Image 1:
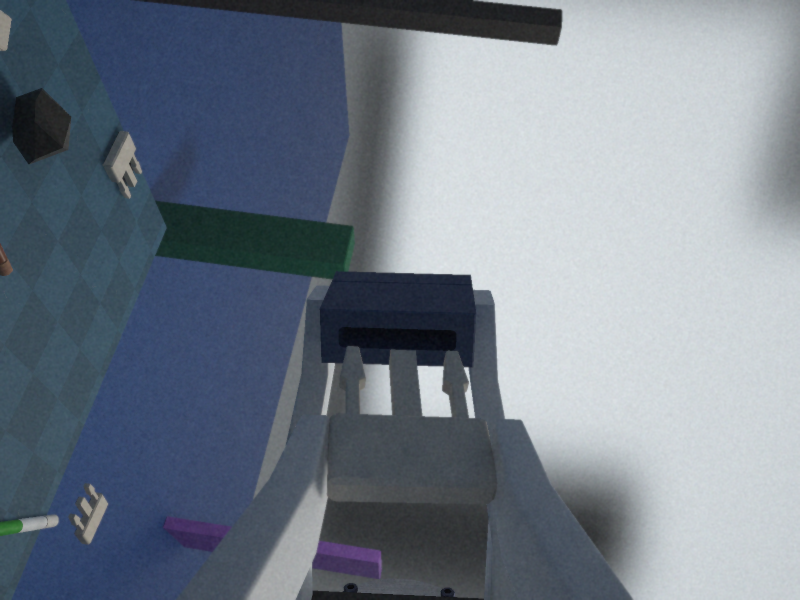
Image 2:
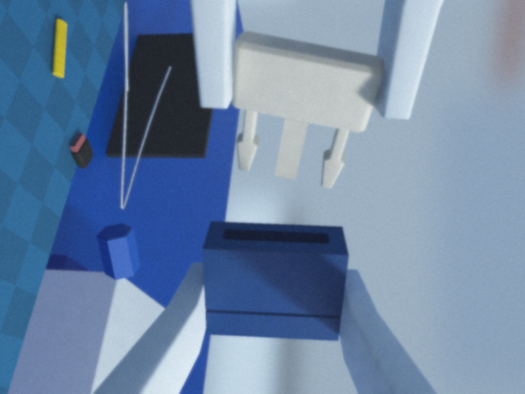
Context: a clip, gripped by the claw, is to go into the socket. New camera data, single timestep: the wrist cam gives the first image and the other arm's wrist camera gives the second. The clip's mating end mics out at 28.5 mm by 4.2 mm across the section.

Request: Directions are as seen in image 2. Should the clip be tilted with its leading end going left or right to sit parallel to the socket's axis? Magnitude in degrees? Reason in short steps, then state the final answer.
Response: Leading end at x=285, y=173
30 mm back along its center line: x=305, y=78
If it were straight, that would be at x=291, y=60
The difference has a component of 14.2 px right
At about 4.26 px/mm, that's 14.2 / 4.26 = 3.3 mm
Its back end leans asin(3.3 / 30) = 6° that way, so its leading end points left
=> Right, 6 degrees
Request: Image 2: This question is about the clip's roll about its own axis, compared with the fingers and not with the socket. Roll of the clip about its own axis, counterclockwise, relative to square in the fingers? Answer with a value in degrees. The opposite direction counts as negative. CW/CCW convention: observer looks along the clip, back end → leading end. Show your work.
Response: Across its leading end, its midline runs from x=240, y=164 to x=331, y=183
Square in the fingers, that would run from x=239, y=168 to x=331, y=179
So it's rolled about 7° clockwise
=> -7
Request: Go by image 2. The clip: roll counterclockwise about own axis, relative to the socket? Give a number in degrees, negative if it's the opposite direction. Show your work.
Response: Across its leading end, its midline runs from x=240, y=164 to x=331, y=183
Matched to the socket, that would run from x=239, y=167 to x=331, y=179
So it's rolled about 6° clockwise
=> -6
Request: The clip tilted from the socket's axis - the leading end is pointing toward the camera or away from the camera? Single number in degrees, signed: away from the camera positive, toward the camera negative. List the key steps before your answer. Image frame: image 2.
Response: If it were straight, the clip would be seen about 67° from end-on
It's seen about 47° from end-on
Its back end leans 67 - 47 = 20° toward the camera, so its leading end points away from the camera
=> 20
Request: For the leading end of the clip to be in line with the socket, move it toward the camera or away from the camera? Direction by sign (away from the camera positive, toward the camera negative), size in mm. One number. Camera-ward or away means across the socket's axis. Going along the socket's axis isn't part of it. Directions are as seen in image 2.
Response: -3.8
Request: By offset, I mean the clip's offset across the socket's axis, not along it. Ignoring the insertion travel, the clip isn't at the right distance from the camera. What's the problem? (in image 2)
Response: It's too far from the camera.
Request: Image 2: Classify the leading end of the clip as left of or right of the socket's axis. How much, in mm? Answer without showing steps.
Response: Right, 2.0 mm
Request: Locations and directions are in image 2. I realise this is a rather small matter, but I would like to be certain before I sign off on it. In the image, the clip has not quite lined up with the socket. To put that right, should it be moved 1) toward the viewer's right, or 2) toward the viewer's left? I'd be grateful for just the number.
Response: 2
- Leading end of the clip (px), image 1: x=402, y=355
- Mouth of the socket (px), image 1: x=397, y=339
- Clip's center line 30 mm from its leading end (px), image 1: x=410, y=463
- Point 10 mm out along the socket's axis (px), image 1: x=394, y=355
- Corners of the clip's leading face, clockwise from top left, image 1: x=346, y=345, x=458, y=351, x=455, y=363, x=345, y=359
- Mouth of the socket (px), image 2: x=275, y=236
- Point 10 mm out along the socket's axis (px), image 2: x=277, y=204
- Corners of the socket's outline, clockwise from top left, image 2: x=224, y=228, x=328, y=233, x=329, y=243, x=221, y=239
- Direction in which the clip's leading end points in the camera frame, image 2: [-0.11, 0.68, 0.72]
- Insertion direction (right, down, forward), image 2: [-0.02, 0.90, 0.44]
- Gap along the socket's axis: 17.7 mm
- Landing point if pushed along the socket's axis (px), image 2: x=283, y=229
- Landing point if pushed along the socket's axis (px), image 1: x=405, y=325
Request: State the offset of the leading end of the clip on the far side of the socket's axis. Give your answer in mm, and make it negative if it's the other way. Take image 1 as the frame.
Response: -4.0
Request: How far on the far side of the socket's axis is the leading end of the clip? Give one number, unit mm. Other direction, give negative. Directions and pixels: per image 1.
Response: -4.0
